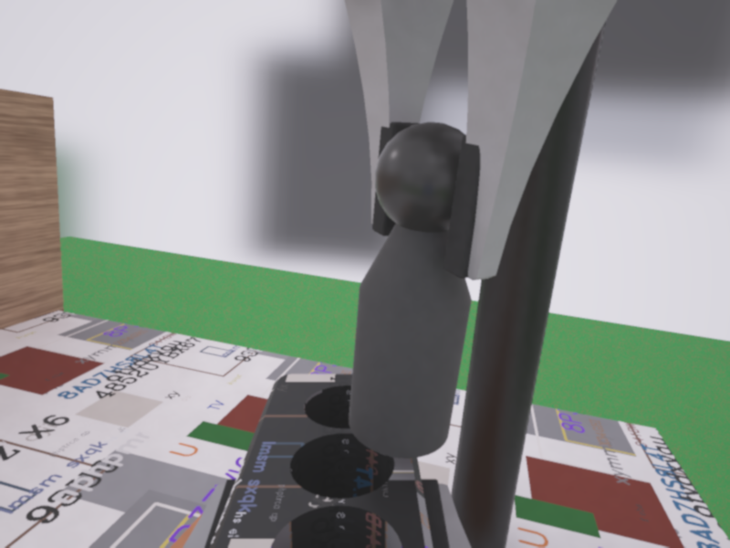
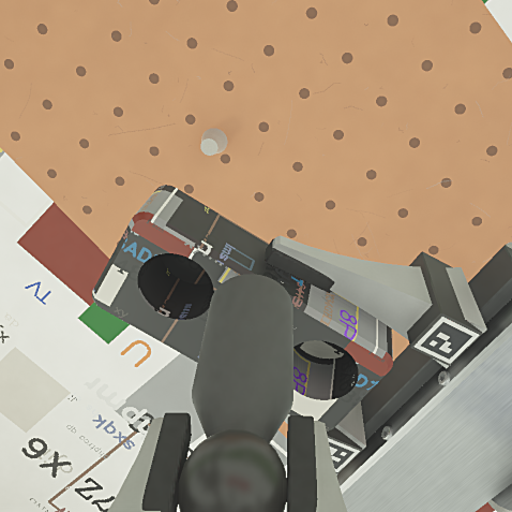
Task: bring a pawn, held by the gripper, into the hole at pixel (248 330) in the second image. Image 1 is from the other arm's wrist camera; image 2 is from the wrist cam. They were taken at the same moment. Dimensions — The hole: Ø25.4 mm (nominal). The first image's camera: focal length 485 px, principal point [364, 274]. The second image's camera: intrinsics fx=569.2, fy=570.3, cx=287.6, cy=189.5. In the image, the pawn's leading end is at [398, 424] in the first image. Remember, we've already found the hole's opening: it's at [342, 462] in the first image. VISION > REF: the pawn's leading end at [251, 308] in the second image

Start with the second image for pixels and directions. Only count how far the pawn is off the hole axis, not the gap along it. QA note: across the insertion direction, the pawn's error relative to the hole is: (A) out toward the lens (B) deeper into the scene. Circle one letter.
A

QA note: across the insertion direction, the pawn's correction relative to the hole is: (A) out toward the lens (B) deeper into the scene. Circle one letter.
B

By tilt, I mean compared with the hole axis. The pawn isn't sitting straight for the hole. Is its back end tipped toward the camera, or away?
Toward

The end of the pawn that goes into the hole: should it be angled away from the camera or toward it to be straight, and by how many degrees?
Toward the camera, 3°

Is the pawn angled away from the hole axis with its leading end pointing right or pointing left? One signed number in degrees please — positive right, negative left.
-8
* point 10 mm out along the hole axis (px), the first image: [342, 425]
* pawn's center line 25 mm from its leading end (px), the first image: [409, 335]
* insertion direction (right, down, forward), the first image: [0.00, 0.97, 0.24]
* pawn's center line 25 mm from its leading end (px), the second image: [245, 365]
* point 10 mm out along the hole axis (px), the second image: [242, 350]
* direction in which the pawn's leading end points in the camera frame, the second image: [0.00, -0.42, 0.91]
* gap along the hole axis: 7.4 mm
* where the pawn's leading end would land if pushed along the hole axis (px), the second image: [256, 293]
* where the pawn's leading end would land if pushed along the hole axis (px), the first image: [398, 450]
